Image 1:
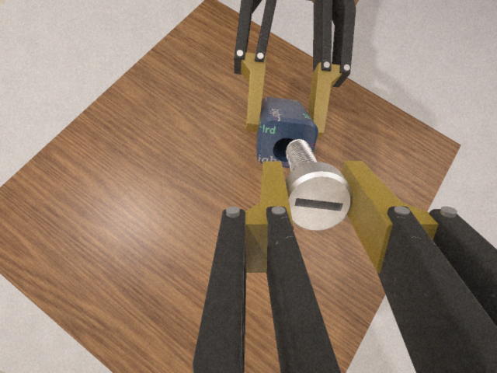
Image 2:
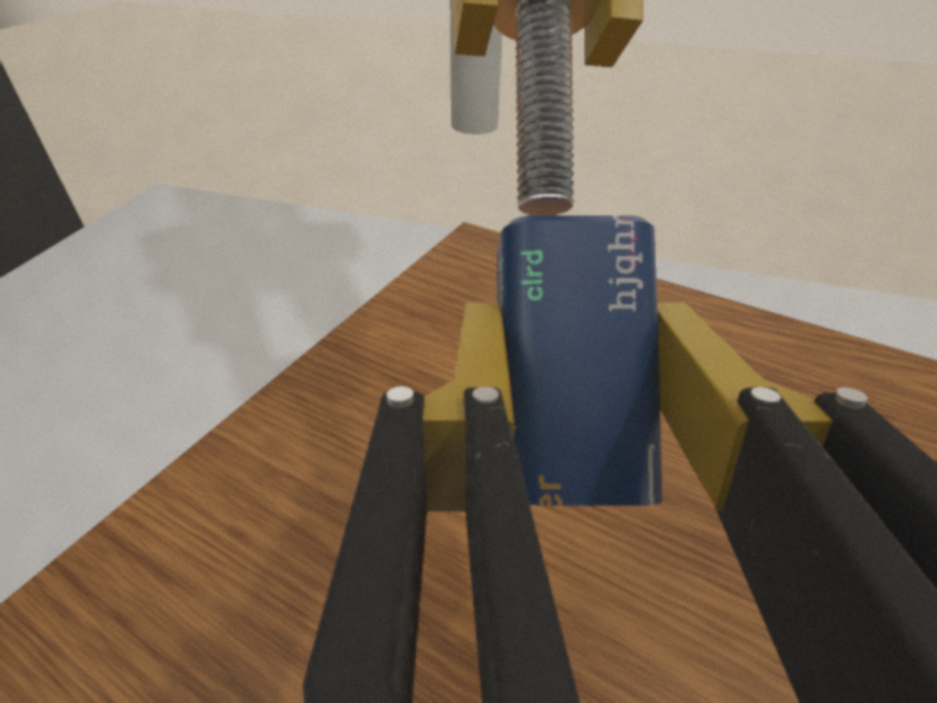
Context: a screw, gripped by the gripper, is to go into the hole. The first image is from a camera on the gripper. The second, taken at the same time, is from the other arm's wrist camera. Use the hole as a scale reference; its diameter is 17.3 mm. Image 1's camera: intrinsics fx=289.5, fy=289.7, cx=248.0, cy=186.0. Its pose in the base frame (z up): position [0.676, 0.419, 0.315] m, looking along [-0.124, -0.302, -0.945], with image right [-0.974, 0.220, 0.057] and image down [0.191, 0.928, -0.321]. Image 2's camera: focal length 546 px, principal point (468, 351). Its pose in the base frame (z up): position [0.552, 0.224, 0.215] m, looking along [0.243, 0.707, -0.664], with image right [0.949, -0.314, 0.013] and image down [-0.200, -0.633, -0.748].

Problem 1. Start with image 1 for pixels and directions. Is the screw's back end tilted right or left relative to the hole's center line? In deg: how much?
0°
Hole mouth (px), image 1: (285, 150)
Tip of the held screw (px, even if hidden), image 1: (297, 150)
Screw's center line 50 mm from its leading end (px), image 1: (311, 184)
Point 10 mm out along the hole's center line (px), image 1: (287, 155)
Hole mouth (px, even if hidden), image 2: (568, 237)
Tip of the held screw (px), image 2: (545, 207)
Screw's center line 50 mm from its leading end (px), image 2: (543, 33)
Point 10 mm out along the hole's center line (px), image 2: (567, 202)
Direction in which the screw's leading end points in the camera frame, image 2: [0.00, 1.00, -0.08]
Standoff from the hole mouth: 7 mm
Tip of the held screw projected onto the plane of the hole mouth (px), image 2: (545, 234)
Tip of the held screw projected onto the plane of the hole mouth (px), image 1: (296, 146)
